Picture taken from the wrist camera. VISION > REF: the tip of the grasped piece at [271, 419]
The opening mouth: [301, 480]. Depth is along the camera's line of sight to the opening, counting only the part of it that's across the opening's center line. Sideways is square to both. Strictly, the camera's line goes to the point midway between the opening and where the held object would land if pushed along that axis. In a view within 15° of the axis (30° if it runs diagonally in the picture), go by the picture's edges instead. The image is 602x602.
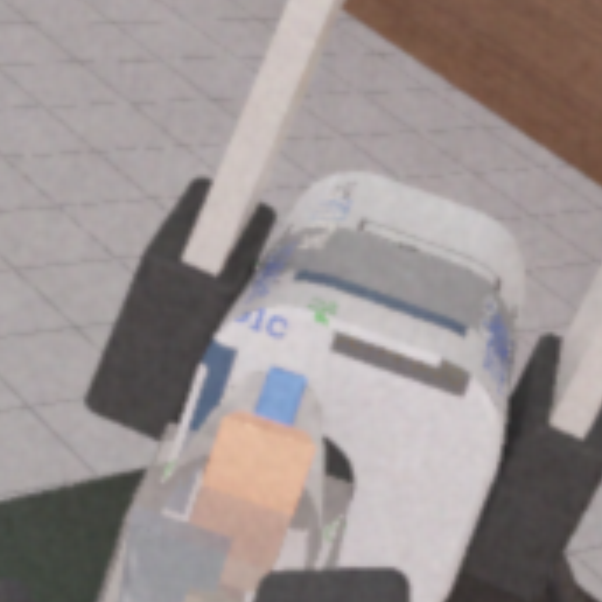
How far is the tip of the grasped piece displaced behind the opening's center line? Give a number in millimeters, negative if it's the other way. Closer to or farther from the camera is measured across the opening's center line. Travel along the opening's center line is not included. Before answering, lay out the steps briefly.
Leading end at [271, 419], opening at [301, 480]
Gap along the axis ≈ 0.3 mm
Pushed straight in, it lands at [272, 417]
Its miss has a component of 46.6 px toward the viewer
Scale that way ≈ 11.58 px/mm
Offset = 46.6 / 11.58 = 4.0 mm
Answer: -4.0
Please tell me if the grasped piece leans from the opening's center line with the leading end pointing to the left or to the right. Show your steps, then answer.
Leading end at [271, 419]
30 mm back along its center line: [223, 566]
If it were straight, that would be at [202, 566]
The difference has a component of 19.3 px to the right
At about 15.11 px/mm, that's 19.3 / 15.11 = 1.3 mm
Its tail end leans asin(1.3 / 30) = 2° that way, so its leading end points to the left
Answer: Left
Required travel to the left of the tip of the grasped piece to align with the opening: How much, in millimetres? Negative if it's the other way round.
-4.1
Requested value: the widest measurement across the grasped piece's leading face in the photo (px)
101
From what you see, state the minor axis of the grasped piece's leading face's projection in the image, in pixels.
94
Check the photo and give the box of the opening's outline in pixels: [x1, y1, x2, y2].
[247, 429, 355, 531]
